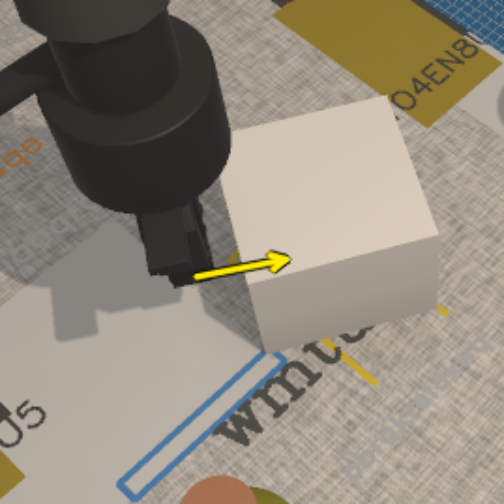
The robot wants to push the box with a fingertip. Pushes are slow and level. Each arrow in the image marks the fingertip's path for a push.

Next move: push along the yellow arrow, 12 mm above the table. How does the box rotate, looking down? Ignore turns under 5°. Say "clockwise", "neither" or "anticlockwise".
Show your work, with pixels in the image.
The push goes from (196, 276) to (286, 259).
In the image, it goes mostly right.
The center of mass is at (326, 225). Projected to the push's height, it's at (329, 251).
The push's line passes through the center of mass.
Pushing right, through the center of mass, slides it with almost no turn.
Answer: neither
